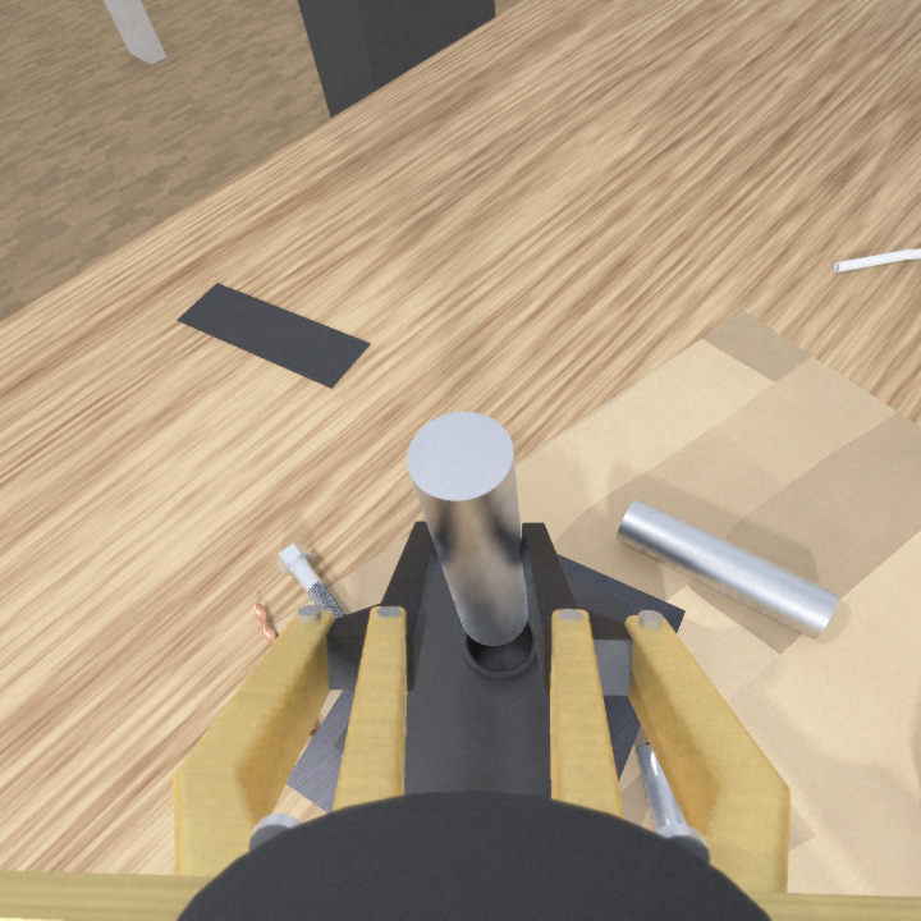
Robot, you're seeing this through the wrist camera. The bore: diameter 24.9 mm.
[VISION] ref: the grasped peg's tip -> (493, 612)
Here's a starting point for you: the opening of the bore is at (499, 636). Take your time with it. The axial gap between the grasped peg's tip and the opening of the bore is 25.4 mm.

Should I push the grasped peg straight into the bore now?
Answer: Yes. It's lined up and straight, so push it straight in.

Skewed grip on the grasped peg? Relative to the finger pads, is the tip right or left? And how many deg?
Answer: 6° right

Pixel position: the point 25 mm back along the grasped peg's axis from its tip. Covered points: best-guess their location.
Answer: (487, 583)

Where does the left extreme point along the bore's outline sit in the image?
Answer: (467, 643)

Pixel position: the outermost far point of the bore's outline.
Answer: (493, 606)

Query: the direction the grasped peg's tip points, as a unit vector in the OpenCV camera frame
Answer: [0.12, 0.55, 0.82]

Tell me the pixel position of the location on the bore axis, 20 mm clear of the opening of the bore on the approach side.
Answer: (495, 618)

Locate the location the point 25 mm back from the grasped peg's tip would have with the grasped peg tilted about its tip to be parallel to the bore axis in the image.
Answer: (488, 583)

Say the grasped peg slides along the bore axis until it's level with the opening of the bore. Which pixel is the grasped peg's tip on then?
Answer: (498, 636)
